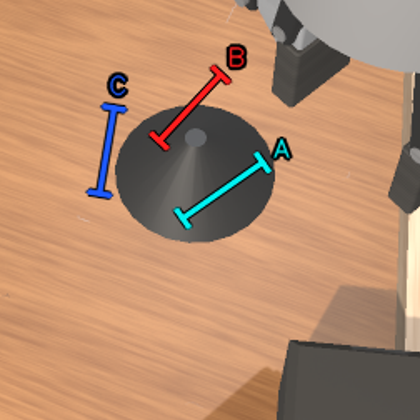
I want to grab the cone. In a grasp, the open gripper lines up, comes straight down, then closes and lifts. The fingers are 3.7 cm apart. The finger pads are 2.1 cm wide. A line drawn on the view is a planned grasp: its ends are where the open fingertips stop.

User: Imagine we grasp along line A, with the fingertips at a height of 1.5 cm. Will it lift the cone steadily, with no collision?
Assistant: No
